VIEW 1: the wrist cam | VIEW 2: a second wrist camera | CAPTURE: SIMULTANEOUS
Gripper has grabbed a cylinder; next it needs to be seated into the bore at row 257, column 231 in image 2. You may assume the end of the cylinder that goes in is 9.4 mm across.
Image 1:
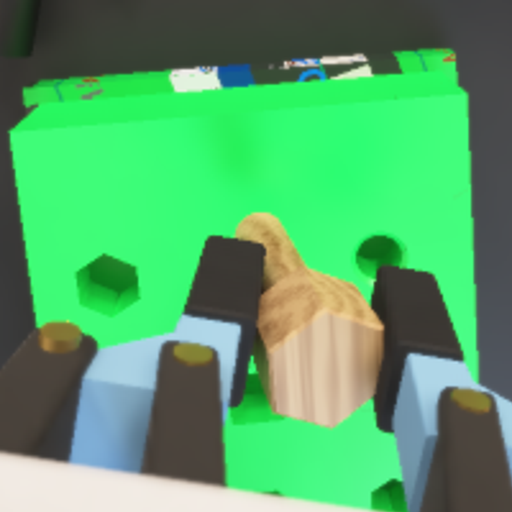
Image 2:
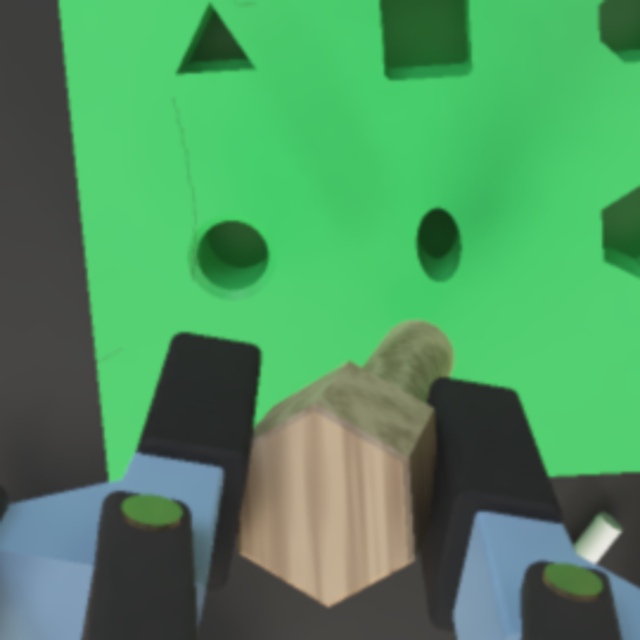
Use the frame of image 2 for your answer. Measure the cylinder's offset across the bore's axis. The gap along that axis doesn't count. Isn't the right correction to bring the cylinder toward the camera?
Yes
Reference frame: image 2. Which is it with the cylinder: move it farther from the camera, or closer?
Move it closer to the camera, 6 mm.
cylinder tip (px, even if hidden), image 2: (418, 354)
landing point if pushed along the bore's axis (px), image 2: (417, 330)
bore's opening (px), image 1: (379, 259)
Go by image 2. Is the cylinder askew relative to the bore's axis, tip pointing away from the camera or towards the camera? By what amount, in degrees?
away, 1°
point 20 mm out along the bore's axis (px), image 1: (394, 302)
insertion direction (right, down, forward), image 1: [-0.08, -0.19, 0.98]
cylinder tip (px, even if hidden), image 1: (258, 233)
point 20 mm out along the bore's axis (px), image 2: (211, 305)
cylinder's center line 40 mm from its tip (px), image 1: (314, 341)
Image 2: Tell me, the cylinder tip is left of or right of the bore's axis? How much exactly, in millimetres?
right, 26 mm
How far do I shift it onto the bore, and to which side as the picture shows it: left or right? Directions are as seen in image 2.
26 mm to the left
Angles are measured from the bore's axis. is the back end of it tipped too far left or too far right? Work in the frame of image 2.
left
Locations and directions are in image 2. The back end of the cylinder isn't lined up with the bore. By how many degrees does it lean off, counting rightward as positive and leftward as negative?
-12°
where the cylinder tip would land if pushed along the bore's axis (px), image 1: (258, 217)
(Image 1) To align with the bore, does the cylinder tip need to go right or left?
right
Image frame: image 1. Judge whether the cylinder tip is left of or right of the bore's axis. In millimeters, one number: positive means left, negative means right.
23
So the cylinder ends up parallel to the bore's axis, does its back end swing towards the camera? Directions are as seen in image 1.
yes
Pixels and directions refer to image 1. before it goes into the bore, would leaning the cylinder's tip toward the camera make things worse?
yes
